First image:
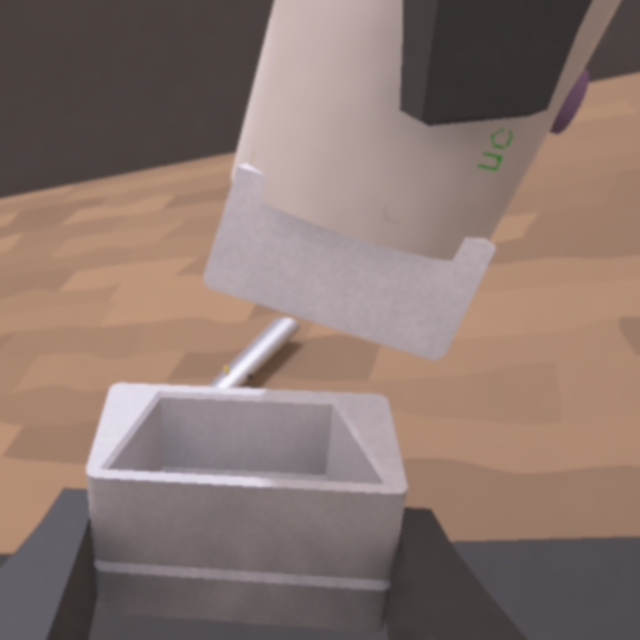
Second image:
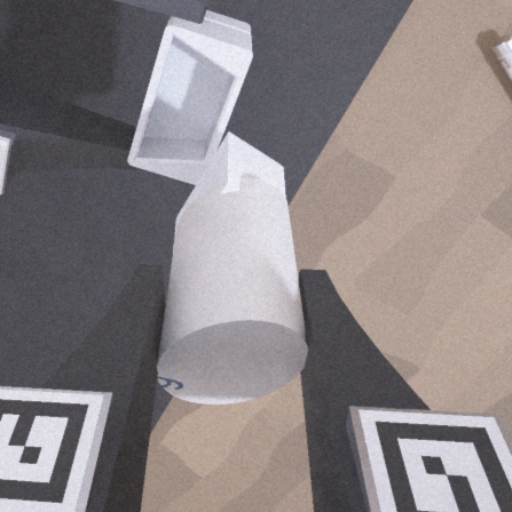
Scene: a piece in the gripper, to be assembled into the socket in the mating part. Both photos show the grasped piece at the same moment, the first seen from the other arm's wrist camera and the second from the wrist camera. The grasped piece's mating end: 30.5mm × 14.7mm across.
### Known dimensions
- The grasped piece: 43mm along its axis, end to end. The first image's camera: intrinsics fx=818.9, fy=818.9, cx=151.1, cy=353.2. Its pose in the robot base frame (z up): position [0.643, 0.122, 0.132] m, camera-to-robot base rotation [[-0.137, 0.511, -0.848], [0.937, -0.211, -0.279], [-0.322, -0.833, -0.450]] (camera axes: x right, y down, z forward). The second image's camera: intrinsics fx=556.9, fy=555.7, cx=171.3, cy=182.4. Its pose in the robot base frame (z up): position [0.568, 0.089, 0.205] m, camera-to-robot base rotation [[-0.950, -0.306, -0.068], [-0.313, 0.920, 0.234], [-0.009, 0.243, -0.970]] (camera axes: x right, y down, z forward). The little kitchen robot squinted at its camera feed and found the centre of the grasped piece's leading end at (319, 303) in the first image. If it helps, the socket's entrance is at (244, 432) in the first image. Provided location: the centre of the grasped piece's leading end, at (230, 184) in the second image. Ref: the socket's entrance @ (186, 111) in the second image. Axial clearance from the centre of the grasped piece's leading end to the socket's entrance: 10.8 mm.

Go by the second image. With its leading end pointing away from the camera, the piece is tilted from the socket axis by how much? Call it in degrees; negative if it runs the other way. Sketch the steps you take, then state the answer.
If it were straight, the piece would be seen about 31° from end-on
It's seen about 47° from end-on
Its back end leans 47 - 31 = 16° farther from the camera, so its leading end points closer to the camera
=> -16
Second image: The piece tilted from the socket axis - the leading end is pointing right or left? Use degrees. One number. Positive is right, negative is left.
-2
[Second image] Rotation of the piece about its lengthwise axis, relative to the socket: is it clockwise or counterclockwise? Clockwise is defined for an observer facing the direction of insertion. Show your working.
Across its leading end, its midline runs from (201, 175) to (258, 193)
Matched to the socket, that would run from (200, 177) to (259, 191)
So it's rolled about 5° clockwise
=> clockwise
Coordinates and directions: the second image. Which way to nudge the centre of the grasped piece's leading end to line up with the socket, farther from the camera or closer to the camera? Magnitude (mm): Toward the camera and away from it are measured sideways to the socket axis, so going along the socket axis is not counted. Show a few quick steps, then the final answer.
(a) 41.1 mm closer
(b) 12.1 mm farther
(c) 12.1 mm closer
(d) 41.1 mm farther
The second image: leading end at (230, 184), socket at (186, 111)
The first image: leading end at (319, 303), socket at (244, 432)
Let g be the gap along the axis, d the offset away from the second image's camera, and s the offset to the right in the second image
s ≈ 11.8 mm
In the second image it looks 14.1 mm out along the axis: 0.4 g + 0.91 d - 0.1 s = 14.1
In the first image it looks 17.1 mm out along the axis: 0.81 g + 0.13 d + 0.58 s = 17.1
Solving: g = 10.7 mm, d = 12.1 mm
=> c
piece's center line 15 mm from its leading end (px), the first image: (362, 194)
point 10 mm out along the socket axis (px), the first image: (247, 363)
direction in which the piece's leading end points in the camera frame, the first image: [-0.25, 0.86, 0.44]
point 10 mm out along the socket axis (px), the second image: (182, 129)
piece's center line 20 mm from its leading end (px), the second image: (229, 257)
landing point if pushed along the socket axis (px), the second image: (231, 161)
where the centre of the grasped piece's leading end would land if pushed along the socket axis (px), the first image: (313, 374)
